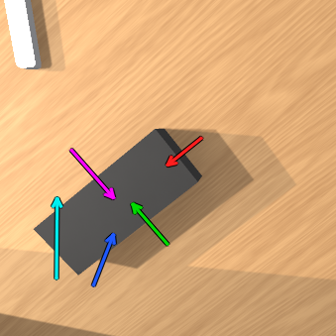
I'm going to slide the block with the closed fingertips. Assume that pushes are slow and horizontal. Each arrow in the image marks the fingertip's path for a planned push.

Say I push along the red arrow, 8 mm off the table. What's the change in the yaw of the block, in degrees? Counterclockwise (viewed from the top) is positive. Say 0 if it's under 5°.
0
